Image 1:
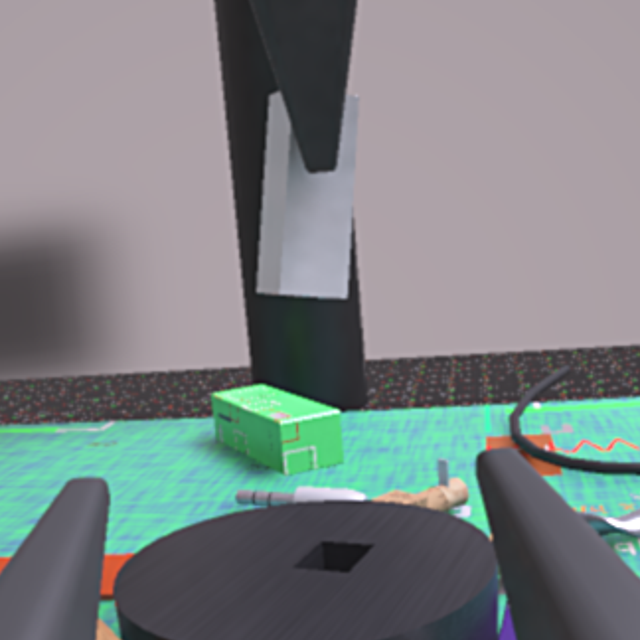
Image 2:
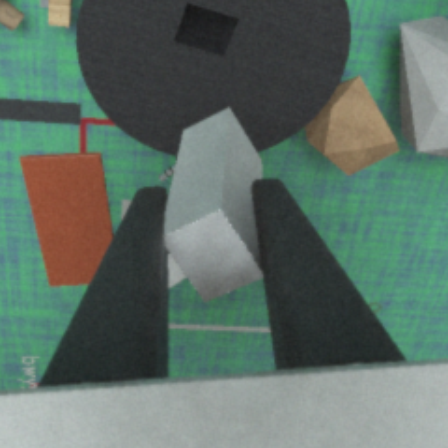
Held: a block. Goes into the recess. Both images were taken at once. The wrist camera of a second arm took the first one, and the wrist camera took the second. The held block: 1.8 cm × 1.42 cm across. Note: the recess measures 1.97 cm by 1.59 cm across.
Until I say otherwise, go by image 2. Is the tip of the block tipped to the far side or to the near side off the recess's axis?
far side
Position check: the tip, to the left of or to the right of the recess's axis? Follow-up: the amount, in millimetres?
right, 1.7 mm
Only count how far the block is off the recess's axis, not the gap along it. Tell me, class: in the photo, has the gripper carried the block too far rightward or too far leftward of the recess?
It has carried it too far rightward.
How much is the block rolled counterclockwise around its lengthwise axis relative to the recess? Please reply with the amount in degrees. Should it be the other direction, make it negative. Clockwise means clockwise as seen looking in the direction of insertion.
-40
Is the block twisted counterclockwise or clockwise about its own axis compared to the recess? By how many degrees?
clockwise, 40°
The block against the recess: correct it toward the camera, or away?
toward the camera
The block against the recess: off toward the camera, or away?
away
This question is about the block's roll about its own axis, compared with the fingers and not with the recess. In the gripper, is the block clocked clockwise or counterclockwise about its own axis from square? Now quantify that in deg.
counterclockwise, 27°
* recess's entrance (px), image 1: (334, 556)
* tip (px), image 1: (301, 295)
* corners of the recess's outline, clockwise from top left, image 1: (291, 567), (321, 540), (375, 544), (348, 573)
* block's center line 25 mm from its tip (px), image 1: (307, 195)
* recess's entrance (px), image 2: (206, 30)
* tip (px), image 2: (222, 145)
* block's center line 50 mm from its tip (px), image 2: (212, 256)
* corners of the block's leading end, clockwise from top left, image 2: (183, 130), (229, 107), (261, 160), (216, 181)
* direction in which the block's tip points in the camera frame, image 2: [0.07, -0.40, 0.92]
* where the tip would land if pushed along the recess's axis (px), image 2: (211, 36)
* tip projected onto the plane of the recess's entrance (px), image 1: (324, 559)
